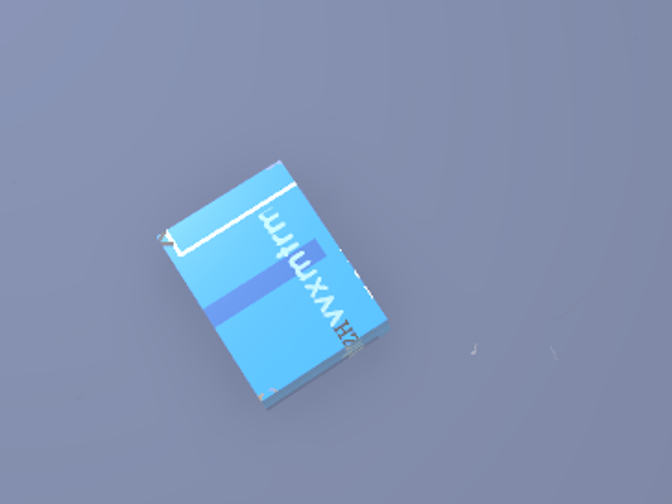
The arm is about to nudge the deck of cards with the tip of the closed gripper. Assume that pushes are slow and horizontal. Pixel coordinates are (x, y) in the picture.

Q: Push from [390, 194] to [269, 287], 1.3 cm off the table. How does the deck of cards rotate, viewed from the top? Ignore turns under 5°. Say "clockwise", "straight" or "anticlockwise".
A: straight
